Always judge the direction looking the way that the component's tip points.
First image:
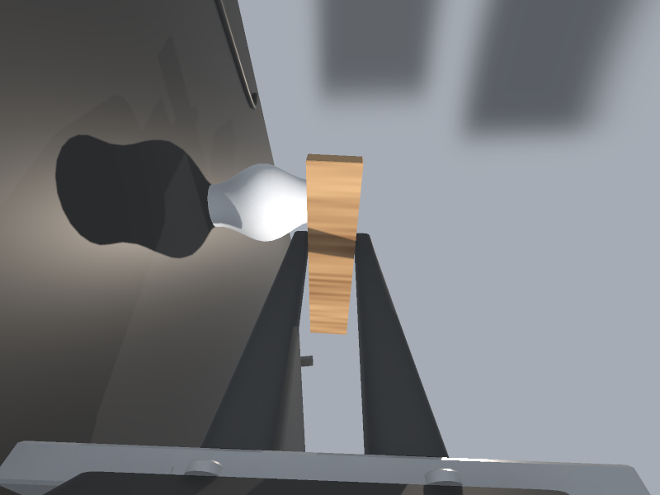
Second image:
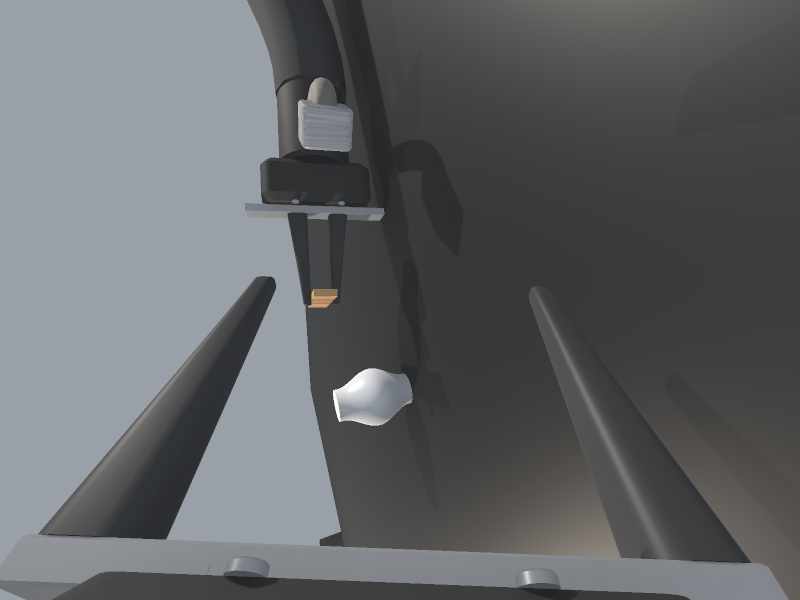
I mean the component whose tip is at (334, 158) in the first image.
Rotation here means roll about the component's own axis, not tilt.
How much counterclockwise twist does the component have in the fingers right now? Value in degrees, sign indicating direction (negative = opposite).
2
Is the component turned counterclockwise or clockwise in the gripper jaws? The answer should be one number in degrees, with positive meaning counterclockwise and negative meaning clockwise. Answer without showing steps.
2
